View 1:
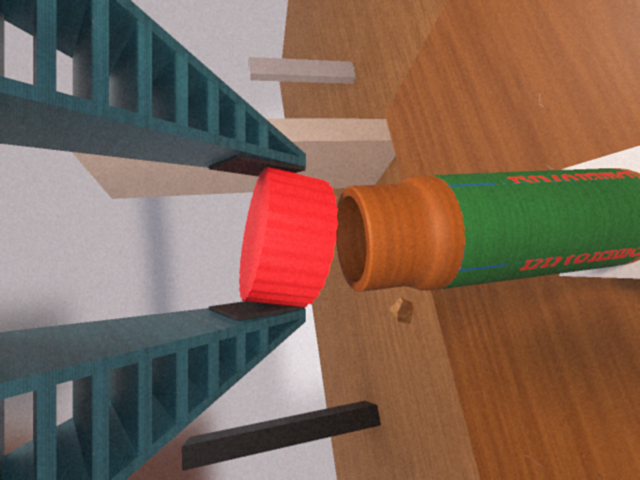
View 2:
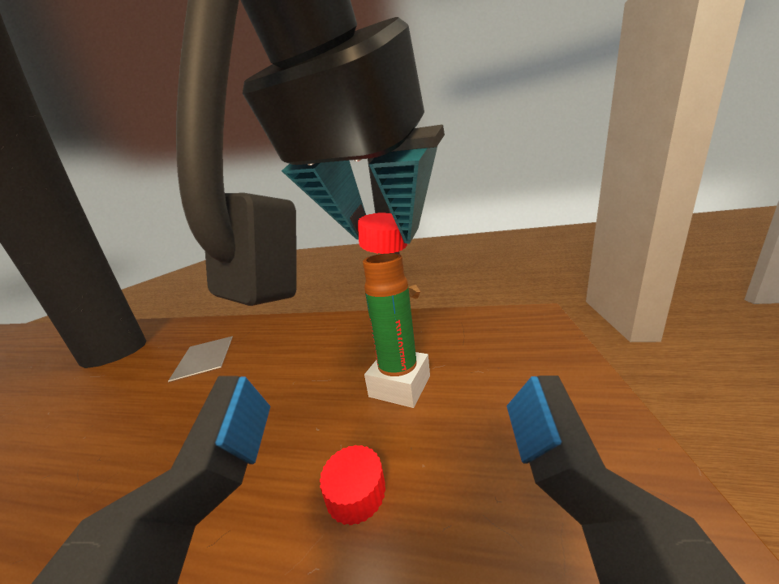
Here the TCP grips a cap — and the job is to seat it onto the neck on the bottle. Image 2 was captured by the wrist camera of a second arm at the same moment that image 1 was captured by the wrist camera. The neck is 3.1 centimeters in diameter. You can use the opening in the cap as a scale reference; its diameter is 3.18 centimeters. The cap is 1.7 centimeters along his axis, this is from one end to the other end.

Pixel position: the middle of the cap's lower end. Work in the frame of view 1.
(310, 242)
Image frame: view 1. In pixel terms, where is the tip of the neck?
(350, 239)
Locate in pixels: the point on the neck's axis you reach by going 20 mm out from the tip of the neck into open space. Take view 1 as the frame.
(282, 245)
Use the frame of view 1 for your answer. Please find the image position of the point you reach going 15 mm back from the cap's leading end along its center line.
(261, 234)
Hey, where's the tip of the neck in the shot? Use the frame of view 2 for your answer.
(382, 258)
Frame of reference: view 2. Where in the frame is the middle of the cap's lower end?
(383, 242)
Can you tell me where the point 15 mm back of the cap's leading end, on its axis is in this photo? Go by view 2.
(383, 224)
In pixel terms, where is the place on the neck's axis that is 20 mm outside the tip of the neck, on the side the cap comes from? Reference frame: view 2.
(378, 232)
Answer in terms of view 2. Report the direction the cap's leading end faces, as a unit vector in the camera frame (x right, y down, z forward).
[-0.02, 0.83, 0.56]
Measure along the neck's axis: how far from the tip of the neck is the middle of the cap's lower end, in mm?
10.9 mm
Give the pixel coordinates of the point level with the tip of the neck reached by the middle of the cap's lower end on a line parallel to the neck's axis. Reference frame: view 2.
(385, 256)
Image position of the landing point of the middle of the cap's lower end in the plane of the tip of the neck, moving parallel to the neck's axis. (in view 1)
(345, 239)
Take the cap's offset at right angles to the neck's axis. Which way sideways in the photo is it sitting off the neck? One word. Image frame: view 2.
right
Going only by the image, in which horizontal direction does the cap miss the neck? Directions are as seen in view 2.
Rightward
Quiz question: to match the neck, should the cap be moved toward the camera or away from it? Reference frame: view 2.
Toward it
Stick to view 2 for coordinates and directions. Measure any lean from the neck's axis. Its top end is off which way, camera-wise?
Toward the camera.
